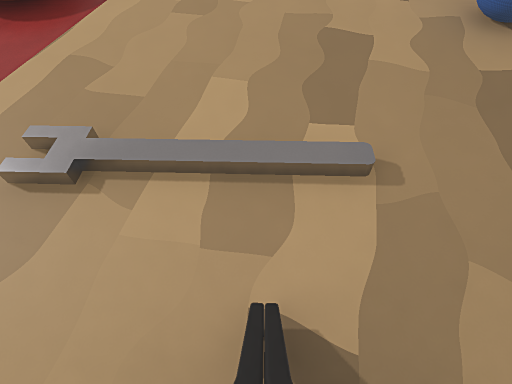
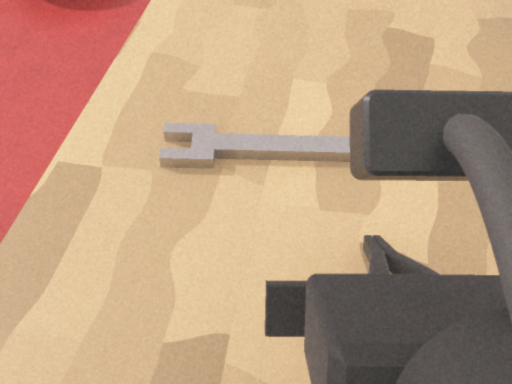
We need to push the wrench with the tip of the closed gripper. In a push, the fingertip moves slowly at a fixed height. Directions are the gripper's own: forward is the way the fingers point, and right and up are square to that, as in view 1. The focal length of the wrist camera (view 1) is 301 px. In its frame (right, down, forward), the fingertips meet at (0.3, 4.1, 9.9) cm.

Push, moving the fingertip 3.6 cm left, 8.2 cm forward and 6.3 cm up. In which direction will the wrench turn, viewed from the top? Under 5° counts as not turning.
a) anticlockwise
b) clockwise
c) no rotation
a
